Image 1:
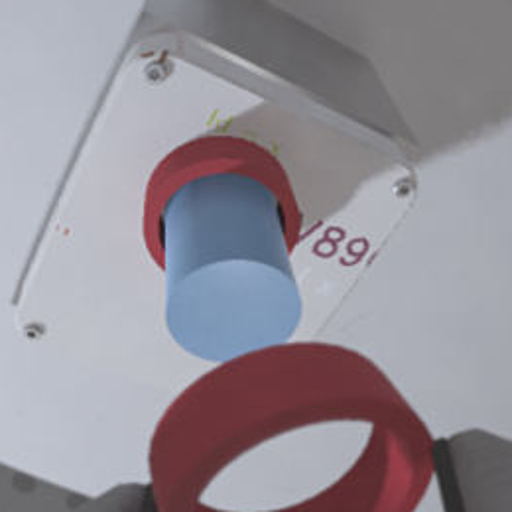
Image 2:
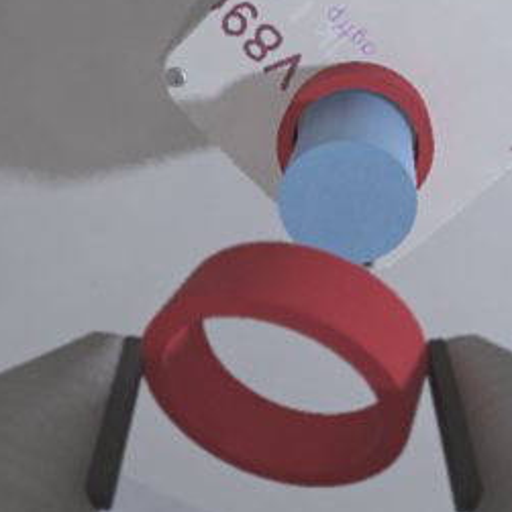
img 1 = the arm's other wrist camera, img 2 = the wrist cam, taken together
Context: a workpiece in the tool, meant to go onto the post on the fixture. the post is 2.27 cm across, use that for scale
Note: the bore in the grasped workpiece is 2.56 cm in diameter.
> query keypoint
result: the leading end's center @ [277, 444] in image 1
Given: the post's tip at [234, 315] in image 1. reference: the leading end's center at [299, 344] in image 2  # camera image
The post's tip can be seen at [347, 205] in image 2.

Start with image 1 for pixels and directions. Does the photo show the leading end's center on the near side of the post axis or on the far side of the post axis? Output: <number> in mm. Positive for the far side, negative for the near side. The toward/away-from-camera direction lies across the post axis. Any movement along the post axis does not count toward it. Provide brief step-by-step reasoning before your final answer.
Image 1: leading end at [277, 444], post at [234, 315]
Image 2: leading end at [299, 344], post at [347, 205]
Let g be the gap along the axis, d the offset away from image 1's camera, and s the offset to the right in image 1
s ≈ 2.8 mm
In image 1 it looks 16.9 mm out along the axis: 0.66 g + 0.75 d - 0.01 s = 16.9
In image 2 it looks 18.2 mm out along the axis: 0.43 g - 0.9 d - 0.08 s = 18.2
Solving: g = 31.7 mm, d = -5.3 mm
=> -5.3
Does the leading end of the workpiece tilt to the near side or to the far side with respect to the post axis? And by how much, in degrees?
Far side, 7°
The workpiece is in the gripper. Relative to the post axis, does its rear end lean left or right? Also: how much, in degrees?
Right, 10°
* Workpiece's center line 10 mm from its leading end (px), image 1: [305, 501]
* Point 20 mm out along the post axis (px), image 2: [338, 267]
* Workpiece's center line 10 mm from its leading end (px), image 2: [269, 399]
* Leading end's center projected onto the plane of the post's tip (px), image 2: [324, 229]
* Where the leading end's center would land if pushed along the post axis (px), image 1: [247, 288]
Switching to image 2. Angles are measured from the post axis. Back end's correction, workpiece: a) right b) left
a
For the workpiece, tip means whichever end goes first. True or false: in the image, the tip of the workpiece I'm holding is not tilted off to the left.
True
